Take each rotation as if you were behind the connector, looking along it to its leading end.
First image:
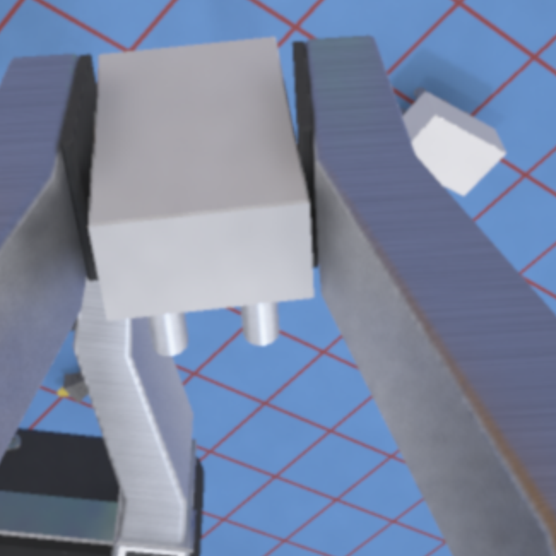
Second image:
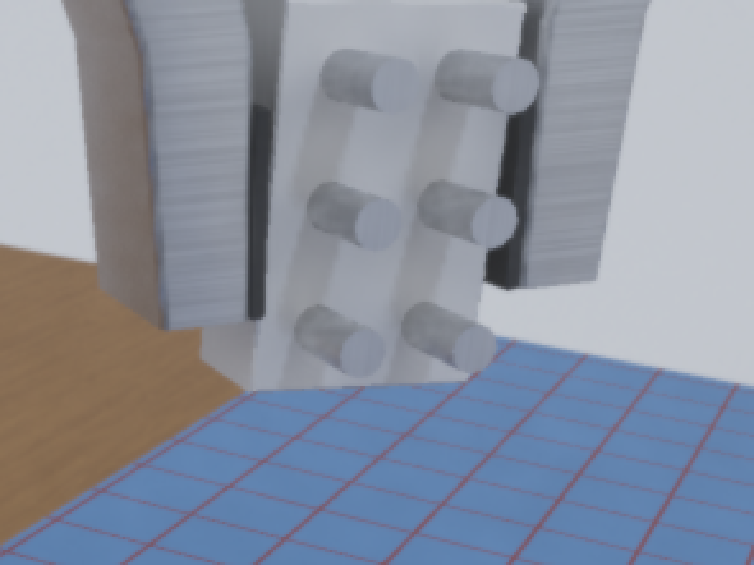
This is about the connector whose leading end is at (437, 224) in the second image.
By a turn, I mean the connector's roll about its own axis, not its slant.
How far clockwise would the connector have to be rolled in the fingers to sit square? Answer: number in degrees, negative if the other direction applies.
4
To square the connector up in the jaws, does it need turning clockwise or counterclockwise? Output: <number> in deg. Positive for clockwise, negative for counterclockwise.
4
